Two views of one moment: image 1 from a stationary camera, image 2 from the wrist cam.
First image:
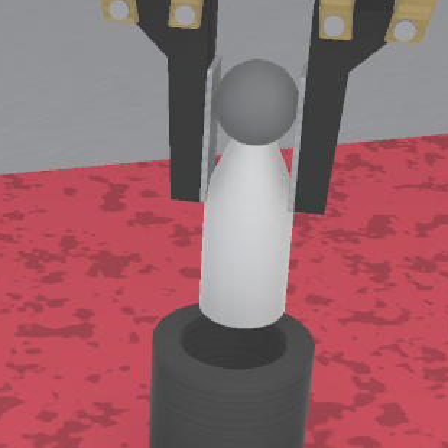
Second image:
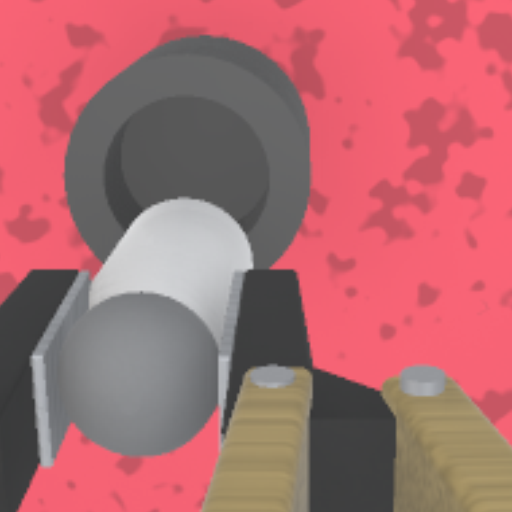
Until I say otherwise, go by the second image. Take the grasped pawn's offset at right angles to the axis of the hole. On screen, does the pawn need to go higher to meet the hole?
Yes

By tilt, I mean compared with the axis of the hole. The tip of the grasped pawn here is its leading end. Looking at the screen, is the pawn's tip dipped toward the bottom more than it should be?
Yes

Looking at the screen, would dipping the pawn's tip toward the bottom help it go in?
No
